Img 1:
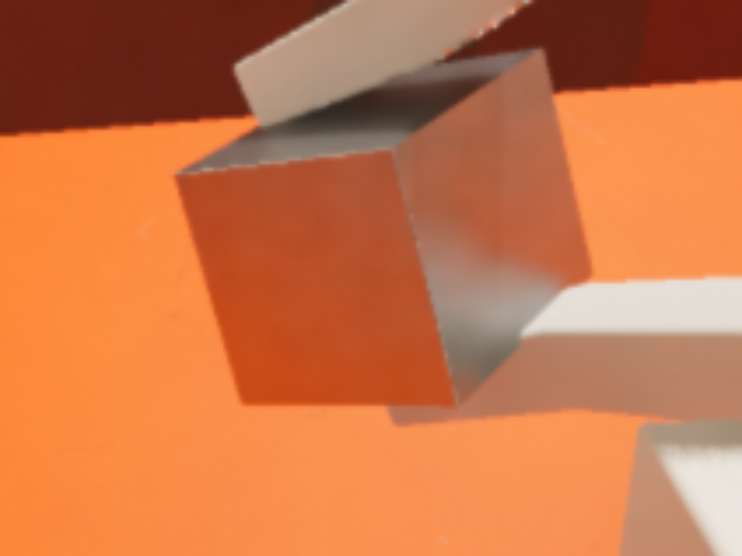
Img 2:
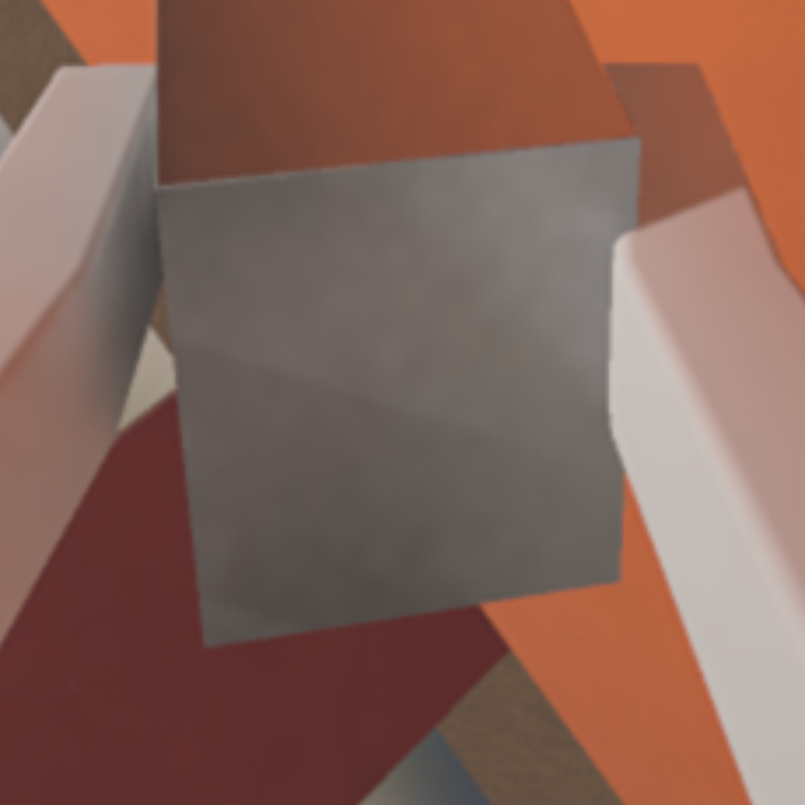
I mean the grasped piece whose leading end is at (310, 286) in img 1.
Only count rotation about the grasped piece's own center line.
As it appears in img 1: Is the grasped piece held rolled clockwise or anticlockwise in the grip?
clockwise

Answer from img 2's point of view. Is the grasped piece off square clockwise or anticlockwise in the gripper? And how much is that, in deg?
anticlockwise, 11 deg
